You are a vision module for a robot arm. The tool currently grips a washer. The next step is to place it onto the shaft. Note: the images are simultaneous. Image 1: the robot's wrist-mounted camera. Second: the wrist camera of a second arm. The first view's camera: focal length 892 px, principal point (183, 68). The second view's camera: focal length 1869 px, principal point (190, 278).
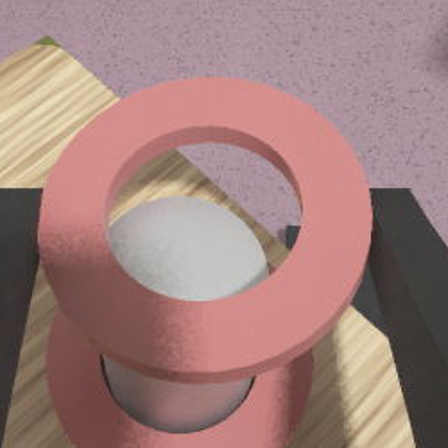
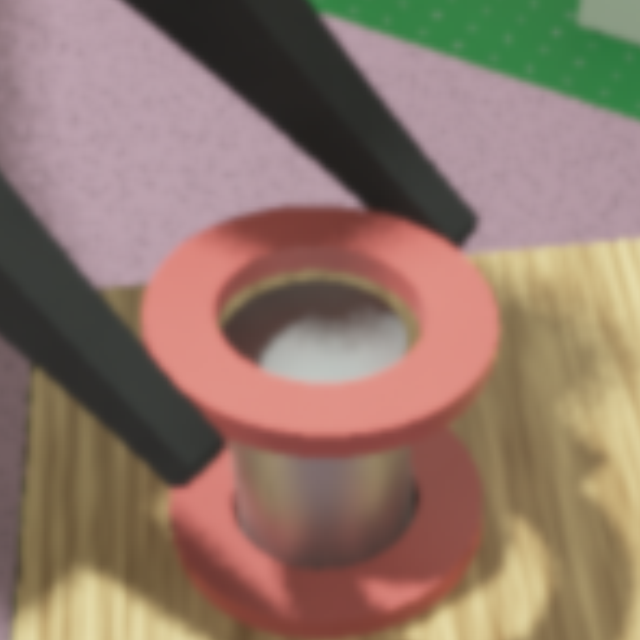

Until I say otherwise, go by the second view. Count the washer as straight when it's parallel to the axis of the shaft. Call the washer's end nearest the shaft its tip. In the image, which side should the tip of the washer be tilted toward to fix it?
Right

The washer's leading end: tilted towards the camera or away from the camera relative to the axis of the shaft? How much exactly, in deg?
Towards, 2.0 deg

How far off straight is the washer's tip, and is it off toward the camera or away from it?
2.0°, toward the camera

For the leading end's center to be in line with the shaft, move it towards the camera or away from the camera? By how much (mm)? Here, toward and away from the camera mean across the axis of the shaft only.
Away, 6.0 mm

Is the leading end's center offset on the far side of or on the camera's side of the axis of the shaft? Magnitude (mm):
Camera's side, 6.0 mm
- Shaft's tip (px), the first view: (178, 275)
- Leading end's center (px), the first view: (204, 222)
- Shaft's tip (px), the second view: (310, 342)
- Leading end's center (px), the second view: (318, 336)
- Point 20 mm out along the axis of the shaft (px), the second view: (300, 227)
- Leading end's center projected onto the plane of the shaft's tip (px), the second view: (321, 373)
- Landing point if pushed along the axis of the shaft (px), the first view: (203, 243)
